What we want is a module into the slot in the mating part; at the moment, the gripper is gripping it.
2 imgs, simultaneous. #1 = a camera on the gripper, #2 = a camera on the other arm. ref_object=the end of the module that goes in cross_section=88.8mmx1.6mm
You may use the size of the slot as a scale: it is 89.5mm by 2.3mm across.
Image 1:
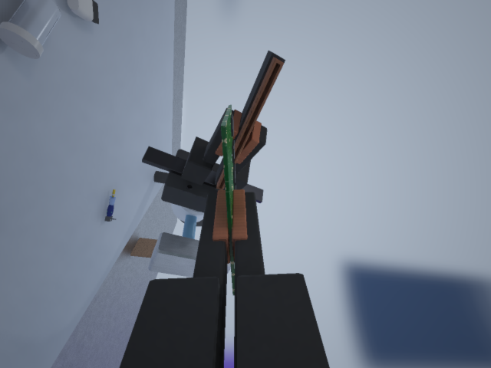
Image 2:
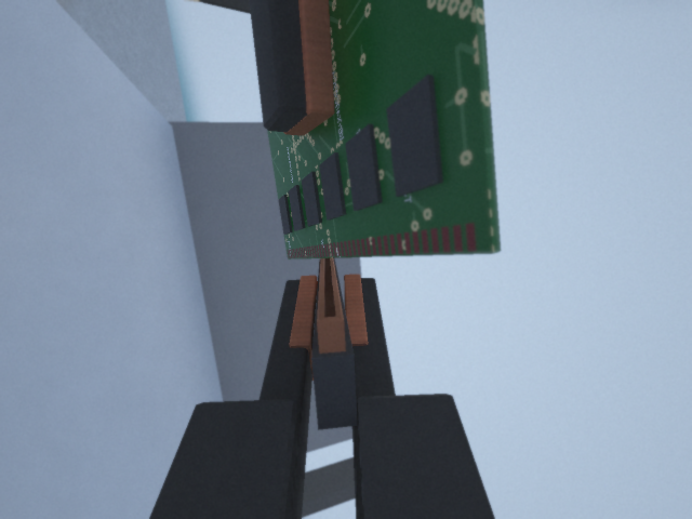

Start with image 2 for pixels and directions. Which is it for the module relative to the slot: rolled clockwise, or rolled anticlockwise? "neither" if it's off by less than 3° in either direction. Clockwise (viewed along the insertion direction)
anticlockwise
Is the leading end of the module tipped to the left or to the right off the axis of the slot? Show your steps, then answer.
Leading end at (336, 257)
30 mm back along its center line: (320, 141)
If it were straight, that would be at (328, 135)
The difference has a component of 8.9 px to the left
At about 4.04 px/mm, that's 8.9 / 4.04 = 2.2 mm
Its back end leans asin(2.2 / 30) = 4° that way, so its leading end points to the right
=> right
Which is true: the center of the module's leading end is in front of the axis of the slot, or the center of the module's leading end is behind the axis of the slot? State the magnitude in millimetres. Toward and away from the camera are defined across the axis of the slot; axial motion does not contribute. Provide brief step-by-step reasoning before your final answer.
Image 2: leading end at (336, 257), slot at (327, 265)
Image 1: leading end at (233, 174), slot at (243, 139)
Let g be the gap along the axis, d the offset away from image 2's camera, and s the offset to the right in image 2
s ≈ 2.9 mm
In image 2 it looks 2.0 mm out along the axis: 0.97 g + 0.23 d = 2.0
In image 1 it looks 23.3 mm out along the axis: 0.41 g - 0.8 d + 0.43 s = 23.3
Solving: g = 7.7 mm, d = -23.6 mm
=> in front, 23.6 mm
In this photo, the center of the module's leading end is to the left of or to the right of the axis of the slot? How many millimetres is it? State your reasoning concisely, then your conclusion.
Leading end at (336, 257), slot at (327, 265)
Gap along the axis ≈ 7.5 mm
Pushed straight in, it lands at (337, 284)
Its miss has a component of 9.2 px to the right
Scale that way ≈ 3.15 px/mm
Offset = 9.2 / 3.15 = 2.9 mm
=> right, 2.9 mm
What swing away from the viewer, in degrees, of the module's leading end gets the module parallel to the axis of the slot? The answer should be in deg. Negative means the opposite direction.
9
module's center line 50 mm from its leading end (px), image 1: (231, 220)
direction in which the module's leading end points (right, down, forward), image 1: [-0.04, -0.51, 0.86]
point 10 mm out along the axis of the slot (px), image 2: (325, 238)
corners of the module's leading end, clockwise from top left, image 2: (289, 259), (292, 258), (484, 252), (476, 254)
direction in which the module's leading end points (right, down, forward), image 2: [0.13, 0.99, 0.11]
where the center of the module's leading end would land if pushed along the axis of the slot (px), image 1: (233, 168)
